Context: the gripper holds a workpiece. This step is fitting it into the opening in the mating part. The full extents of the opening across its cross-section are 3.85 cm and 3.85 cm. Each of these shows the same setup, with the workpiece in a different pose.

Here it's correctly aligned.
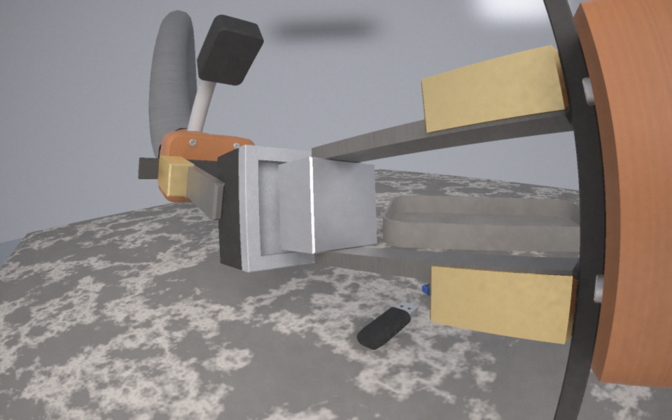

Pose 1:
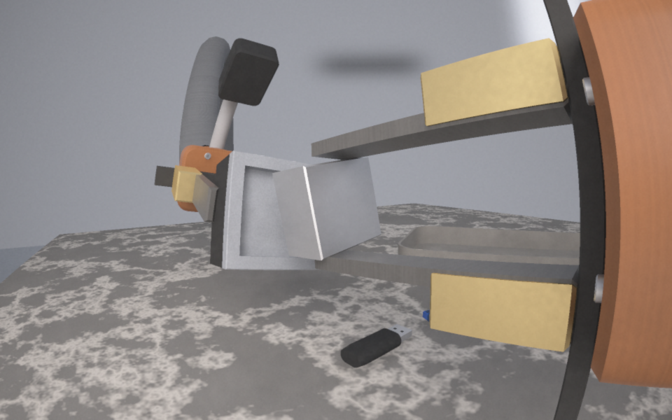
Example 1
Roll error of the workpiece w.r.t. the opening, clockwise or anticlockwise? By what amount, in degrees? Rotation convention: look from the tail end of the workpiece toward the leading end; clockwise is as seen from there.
Anticlockwise, 18°
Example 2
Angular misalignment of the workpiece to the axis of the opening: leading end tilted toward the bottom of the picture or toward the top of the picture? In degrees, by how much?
Up, 4°
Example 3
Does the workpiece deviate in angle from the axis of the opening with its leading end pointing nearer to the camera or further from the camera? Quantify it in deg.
Nearer, 7°
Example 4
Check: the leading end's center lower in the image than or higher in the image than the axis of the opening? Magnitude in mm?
Higher, 1 mm
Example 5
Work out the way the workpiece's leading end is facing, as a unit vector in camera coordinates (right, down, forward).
[-0.67, 0.02, 0.74]
